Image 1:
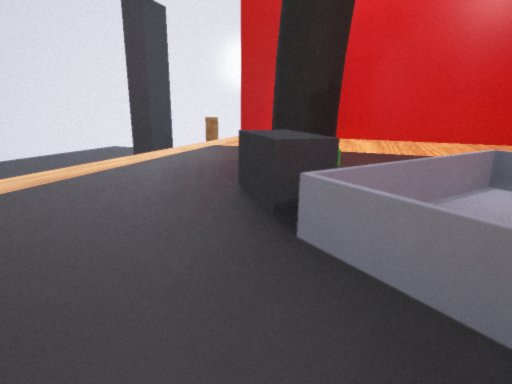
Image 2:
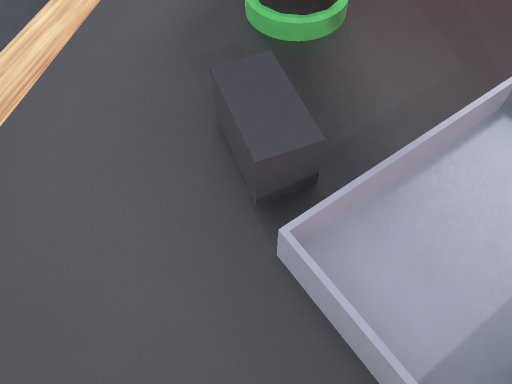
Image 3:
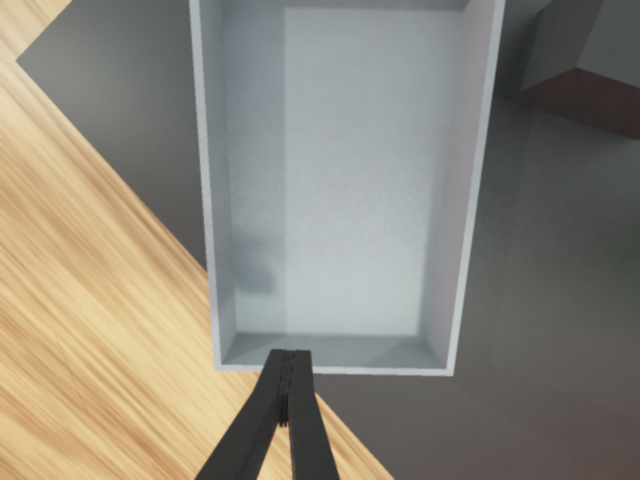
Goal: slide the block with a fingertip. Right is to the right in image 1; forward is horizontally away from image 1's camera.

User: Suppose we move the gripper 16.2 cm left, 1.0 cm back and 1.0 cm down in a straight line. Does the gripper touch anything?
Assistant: No
